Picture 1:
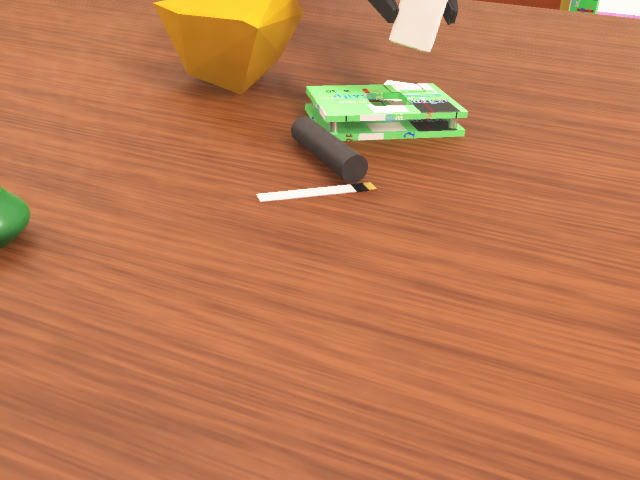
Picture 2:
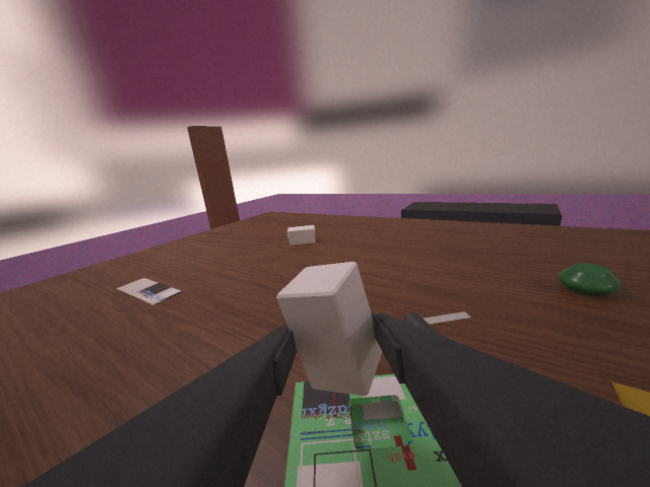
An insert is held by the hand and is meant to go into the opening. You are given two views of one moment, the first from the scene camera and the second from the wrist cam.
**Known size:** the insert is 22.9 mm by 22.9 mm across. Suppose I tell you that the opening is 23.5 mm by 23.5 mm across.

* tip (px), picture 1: (410, 43)
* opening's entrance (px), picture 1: (387, 99)
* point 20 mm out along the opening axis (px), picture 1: (391, 63)
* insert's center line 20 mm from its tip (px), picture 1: (422, 6)
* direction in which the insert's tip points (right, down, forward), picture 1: [-0.25, 0.85, 0.46]
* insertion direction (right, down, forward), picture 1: [-0.04, 0.87, 0.48]
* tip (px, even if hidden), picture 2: (348, 369)
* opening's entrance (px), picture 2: (378, 419)
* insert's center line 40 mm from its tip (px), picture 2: (317, 279)
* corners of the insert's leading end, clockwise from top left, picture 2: (334, 349), (381, 352), (366, 396), (313, 388)
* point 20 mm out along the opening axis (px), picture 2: (376, 383)
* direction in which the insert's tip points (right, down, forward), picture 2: [0.29, 0.92, 0.26]
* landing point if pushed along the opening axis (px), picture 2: (353, 426)
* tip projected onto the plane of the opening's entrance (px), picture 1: (405, 97)
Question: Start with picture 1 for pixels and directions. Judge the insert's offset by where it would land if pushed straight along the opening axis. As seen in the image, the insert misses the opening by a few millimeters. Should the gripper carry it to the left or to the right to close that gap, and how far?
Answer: To the left, 9.8 mm
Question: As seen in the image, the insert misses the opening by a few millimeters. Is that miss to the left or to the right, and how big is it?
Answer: To the right, 9.8 mm
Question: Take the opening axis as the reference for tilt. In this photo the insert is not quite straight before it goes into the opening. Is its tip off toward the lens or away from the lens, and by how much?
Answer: Toward the lens, 2°
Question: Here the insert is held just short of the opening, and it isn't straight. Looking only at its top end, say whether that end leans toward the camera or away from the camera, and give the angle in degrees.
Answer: Away from the camera, 2°
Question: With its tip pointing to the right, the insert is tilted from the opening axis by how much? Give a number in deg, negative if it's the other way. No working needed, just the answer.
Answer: -12
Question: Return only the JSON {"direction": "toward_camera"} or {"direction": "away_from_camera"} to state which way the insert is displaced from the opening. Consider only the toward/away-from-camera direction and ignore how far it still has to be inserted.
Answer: {"direction": "away_from_camera"}
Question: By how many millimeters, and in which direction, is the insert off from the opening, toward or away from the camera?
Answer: 5.6 mm away from the camera
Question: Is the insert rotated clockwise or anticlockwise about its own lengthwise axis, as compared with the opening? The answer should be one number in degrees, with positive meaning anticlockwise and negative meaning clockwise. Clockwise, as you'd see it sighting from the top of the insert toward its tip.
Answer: -26
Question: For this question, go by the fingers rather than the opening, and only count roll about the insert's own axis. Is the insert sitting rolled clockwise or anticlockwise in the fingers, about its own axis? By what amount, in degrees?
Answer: clockwise, 26 degrees
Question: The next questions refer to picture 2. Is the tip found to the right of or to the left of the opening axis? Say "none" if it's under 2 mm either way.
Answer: left
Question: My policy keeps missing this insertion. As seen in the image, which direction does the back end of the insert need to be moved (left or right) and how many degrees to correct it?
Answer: Right, 12 degrees
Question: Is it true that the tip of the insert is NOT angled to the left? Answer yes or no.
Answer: yes
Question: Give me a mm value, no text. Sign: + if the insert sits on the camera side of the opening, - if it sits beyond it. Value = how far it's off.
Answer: 3.1
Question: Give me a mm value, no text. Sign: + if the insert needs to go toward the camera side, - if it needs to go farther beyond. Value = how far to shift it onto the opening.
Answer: -3.1
